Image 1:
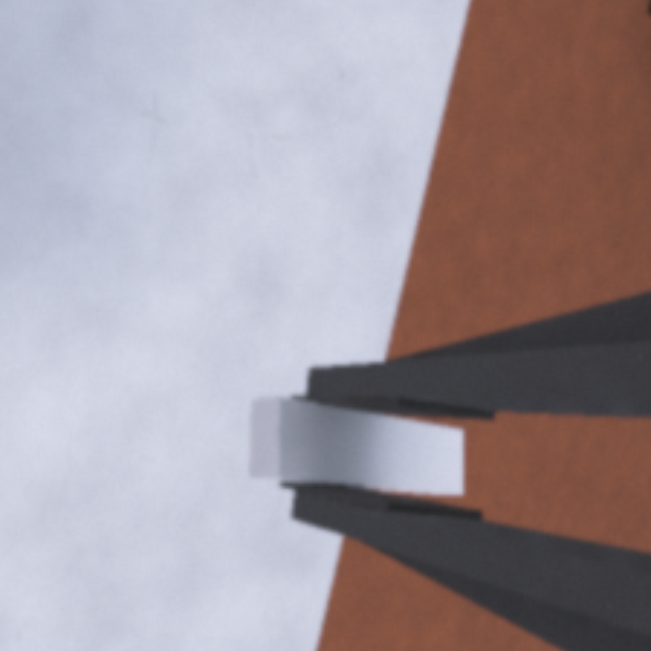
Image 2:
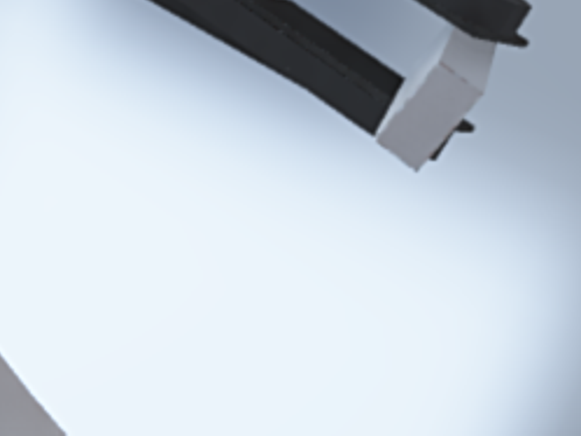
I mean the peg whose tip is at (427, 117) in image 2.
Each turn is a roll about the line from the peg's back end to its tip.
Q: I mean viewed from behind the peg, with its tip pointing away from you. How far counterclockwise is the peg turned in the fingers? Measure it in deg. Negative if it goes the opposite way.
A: 7
